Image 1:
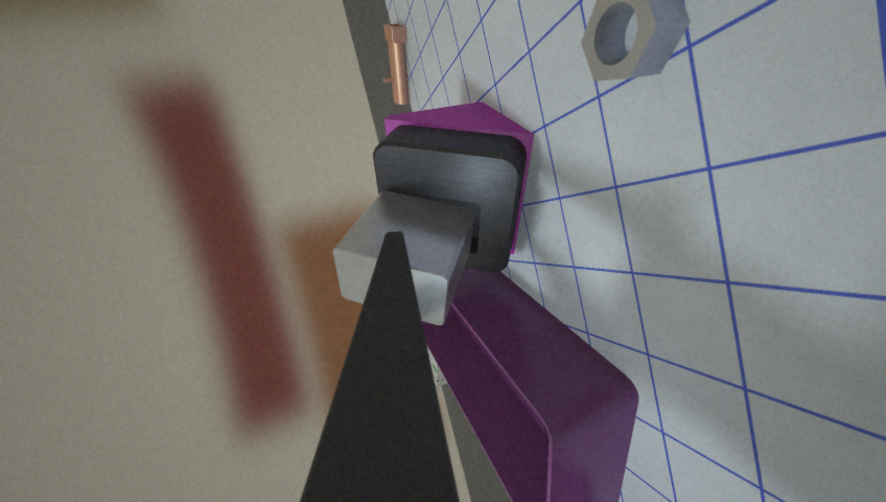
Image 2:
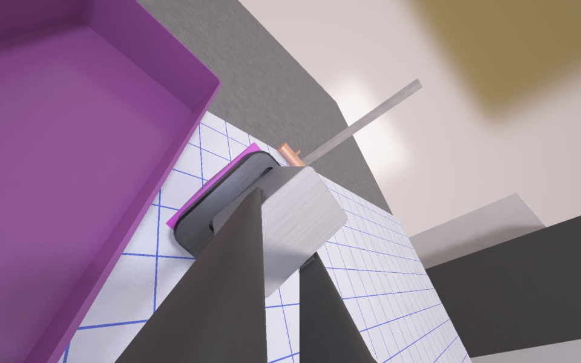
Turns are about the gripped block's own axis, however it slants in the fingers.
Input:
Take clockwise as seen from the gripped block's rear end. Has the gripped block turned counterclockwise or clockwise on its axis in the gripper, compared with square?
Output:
clockwise
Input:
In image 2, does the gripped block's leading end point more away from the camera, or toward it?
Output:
away
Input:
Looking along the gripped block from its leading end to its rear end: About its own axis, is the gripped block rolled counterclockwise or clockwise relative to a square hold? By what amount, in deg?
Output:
counterclockwise, 4°
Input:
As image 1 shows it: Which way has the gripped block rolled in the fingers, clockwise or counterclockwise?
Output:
clockwise
